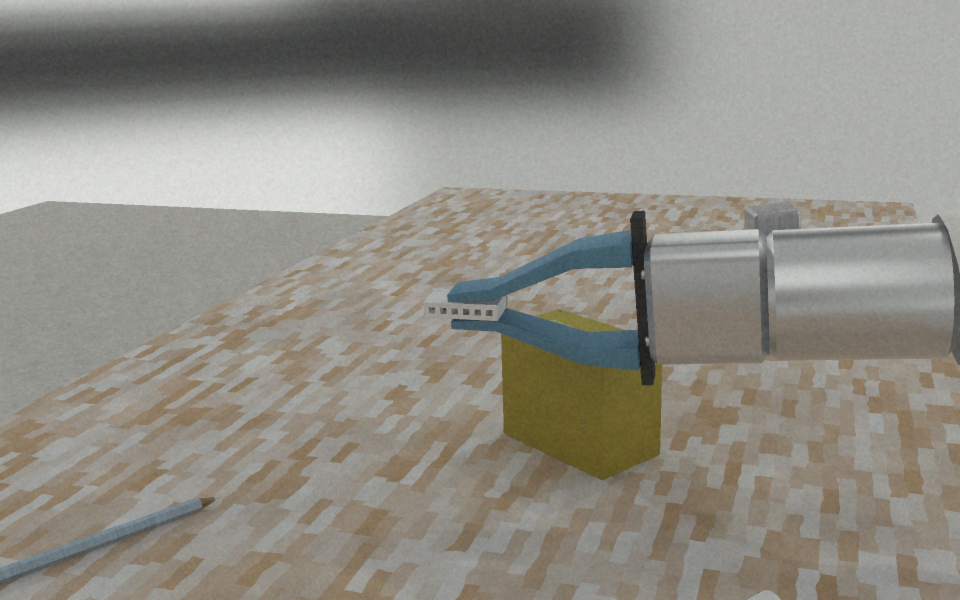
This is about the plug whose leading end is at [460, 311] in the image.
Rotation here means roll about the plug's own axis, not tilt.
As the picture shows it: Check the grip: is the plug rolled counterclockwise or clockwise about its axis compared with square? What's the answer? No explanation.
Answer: clockwise

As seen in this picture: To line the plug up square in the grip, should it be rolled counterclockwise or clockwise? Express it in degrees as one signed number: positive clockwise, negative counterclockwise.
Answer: -4

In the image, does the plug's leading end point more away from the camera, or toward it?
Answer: toward
